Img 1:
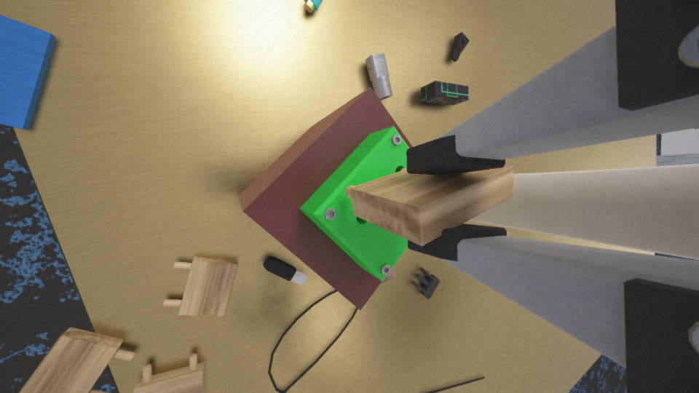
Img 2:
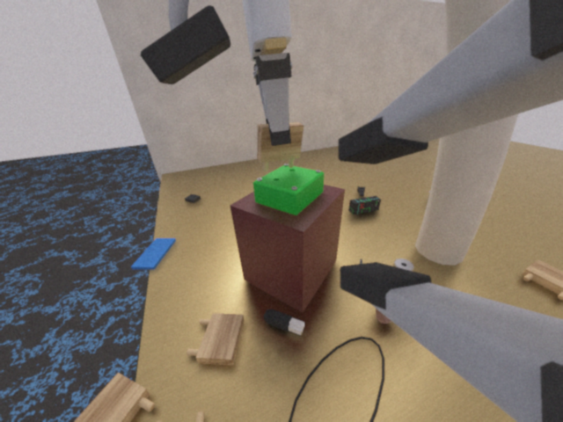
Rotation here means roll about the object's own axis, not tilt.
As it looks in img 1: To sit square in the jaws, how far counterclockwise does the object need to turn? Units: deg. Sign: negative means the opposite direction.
-18
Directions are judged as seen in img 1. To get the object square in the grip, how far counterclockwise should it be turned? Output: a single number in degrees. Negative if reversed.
-18
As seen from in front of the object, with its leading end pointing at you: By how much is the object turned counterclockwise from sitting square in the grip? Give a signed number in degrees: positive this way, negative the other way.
-18
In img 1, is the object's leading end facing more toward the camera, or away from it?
Away
